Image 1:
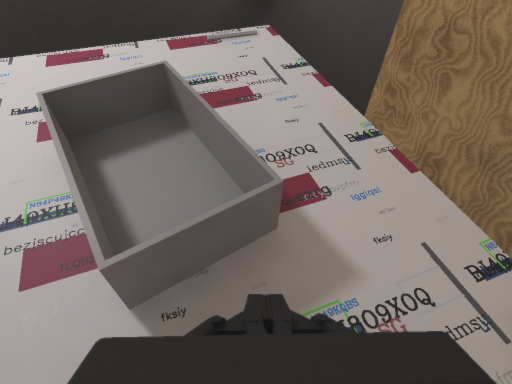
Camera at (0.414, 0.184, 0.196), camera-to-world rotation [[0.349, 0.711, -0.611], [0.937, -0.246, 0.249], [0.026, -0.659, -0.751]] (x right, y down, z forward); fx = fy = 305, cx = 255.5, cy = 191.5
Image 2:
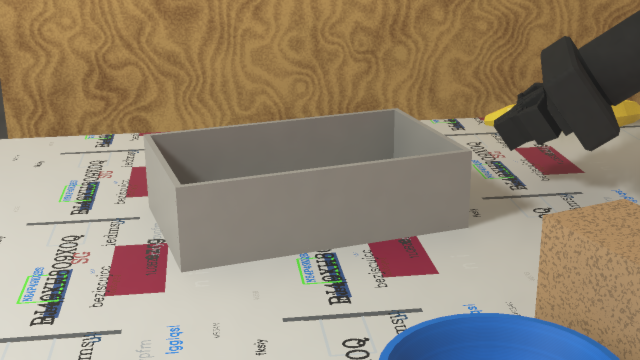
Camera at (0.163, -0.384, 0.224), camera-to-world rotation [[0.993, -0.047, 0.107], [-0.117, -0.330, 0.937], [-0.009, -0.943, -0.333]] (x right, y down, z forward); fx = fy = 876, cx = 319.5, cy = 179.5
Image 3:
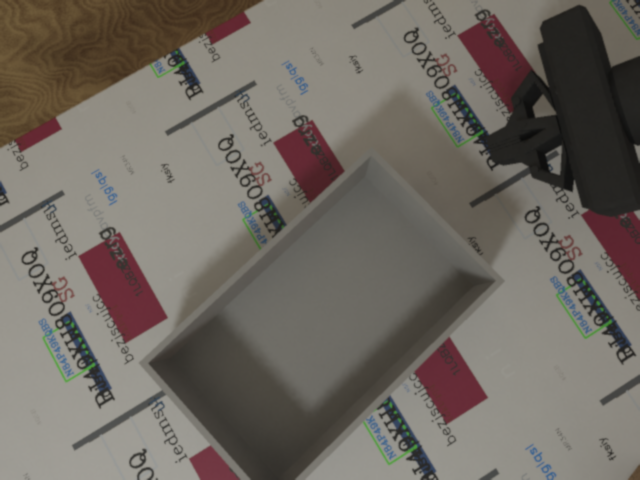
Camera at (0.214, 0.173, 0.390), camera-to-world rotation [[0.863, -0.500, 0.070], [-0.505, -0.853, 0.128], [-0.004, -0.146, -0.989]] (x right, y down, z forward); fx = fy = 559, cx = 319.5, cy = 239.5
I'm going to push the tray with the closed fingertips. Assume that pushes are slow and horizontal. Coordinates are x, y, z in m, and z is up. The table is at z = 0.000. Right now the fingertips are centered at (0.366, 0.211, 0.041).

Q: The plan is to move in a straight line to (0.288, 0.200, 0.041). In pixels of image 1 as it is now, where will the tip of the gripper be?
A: (205, 206)

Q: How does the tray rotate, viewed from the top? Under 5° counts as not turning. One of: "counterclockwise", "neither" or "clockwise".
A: neither

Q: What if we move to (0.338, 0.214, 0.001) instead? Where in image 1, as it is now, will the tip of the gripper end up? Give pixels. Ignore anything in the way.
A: (251, 294)

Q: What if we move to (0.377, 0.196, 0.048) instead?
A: (245, 344)

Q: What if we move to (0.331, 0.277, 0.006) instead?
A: (332, 253)

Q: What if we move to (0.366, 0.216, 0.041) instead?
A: (274, 310)

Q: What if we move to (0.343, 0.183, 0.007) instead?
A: (206, 313)
